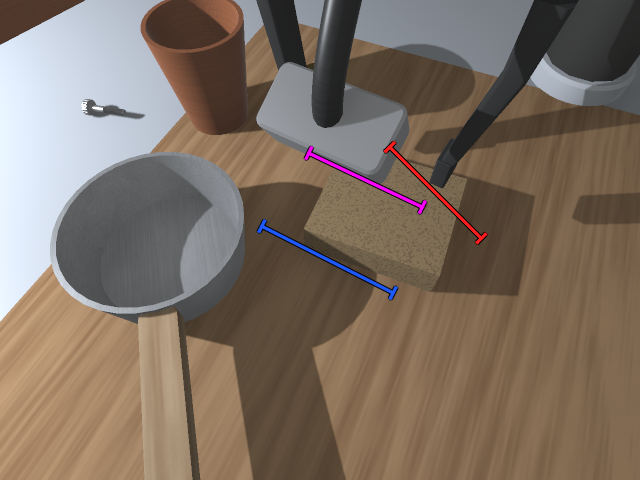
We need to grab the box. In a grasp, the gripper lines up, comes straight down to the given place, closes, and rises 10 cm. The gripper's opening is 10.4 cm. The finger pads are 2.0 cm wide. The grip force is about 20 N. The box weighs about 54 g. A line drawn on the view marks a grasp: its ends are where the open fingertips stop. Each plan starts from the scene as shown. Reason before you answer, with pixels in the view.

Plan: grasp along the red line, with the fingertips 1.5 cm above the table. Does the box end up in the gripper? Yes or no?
Open fingertips: (389, 147) and (481, 238)
Way in: clear.
The fingers overlap it by 1.1 cm from their tips.
They meet a corner or a slope.
That's too steep for friction to hold.
Answer: No

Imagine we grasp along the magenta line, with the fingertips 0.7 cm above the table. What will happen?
Open fingertips: (308, 153) and (422, 207)
Way in: a finger hits the box at (423, 203).
Answer: A finger hits the box on the way in.
